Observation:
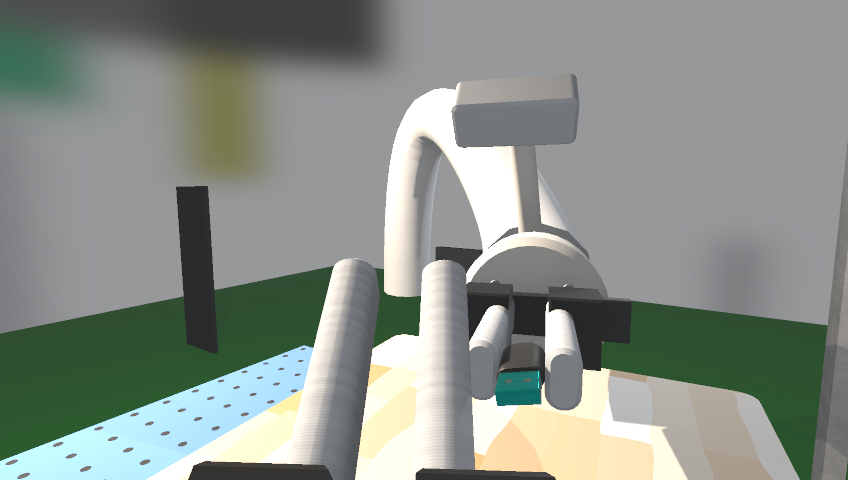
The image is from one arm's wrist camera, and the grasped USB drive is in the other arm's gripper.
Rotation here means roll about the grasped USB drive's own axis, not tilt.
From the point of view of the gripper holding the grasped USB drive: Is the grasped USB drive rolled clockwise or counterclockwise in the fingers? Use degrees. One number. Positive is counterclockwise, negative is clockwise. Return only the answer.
-10
